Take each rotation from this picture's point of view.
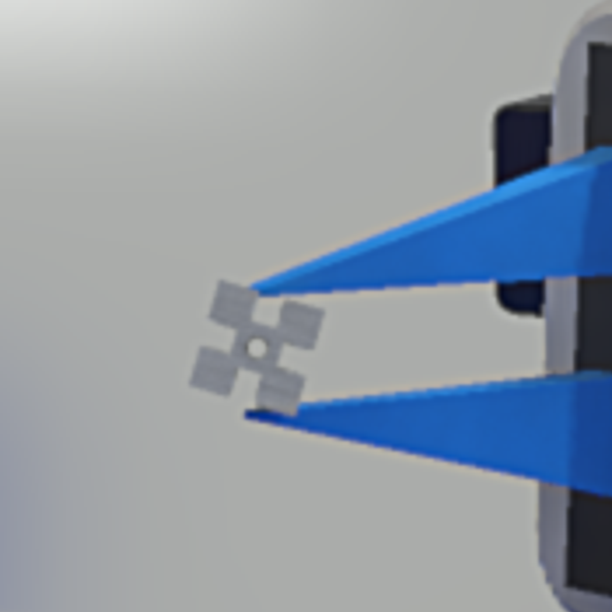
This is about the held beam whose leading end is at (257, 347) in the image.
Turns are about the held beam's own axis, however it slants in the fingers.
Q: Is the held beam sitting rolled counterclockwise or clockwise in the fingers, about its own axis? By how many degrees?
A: Clockwise, 14°

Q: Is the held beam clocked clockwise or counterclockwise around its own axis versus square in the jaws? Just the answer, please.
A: Clockwise

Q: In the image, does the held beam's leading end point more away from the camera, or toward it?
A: Toward
